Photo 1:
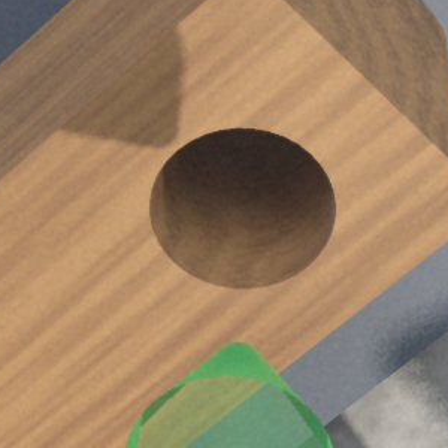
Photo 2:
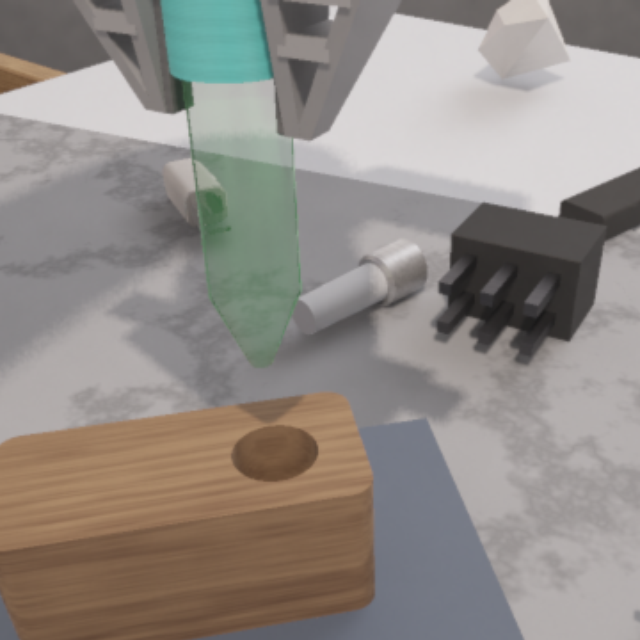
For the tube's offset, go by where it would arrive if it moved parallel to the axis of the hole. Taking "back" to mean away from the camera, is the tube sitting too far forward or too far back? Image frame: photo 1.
too far back
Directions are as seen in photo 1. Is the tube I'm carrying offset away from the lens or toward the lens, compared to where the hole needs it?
It's offset away from the lens.
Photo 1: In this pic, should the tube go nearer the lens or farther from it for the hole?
Nearer
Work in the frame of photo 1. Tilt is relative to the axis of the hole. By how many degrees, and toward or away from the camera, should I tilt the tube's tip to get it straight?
3 degrees, toward the camera.
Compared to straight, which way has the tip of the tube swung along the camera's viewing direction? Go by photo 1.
Away from the camera
